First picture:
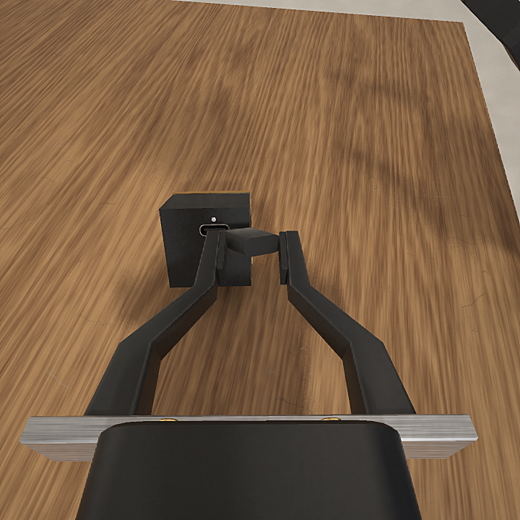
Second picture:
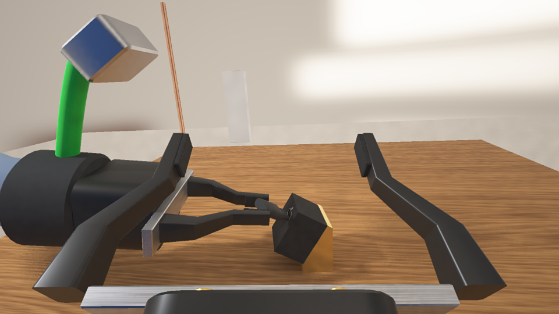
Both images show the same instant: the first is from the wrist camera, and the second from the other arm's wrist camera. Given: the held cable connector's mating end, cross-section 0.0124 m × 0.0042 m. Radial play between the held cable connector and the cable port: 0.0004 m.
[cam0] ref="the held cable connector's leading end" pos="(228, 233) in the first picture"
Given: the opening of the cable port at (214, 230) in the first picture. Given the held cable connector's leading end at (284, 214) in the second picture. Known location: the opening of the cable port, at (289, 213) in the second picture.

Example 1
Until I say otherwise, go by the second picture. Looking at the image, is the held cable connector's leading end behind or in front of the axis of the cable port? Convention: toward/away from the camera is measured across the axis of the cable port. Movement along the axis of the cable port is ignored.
In front
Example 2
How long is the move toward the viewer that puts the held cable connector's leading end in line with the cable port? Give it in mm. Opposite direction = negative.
-6.3
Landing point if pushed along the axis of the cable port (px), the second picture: (290, 217)
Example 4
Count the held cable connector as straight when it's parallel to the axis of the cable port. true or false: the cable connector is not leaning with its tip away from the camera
false
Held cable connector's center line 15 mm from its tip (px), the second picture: (273, 210)
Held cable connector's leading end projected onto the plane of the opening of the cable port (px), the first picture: (229, 230)
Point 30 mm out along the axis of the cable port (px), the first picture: (206, 255)
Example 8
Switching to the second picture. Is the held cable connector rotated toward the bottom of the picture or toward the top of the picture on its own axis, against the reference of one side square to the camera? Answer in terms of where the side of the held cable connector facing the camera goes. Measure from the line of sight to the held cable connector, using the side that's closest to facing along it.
Down
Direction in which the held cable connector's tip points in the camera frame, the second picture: [0.64, 0.35, 0.68]
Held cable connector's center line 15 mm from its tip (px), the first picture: (244, 239)
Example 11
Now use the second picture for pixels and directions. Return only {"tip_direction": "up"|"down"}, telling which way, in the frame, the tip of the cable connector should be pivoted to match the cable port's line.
{"tip_direction": "down"}
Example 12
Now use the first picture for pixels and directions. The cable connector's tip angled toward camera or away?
away
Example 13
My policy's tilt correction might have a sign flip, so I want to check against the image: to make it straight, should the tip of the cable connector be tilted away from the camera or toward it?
The tip should be tilted toward the camera.
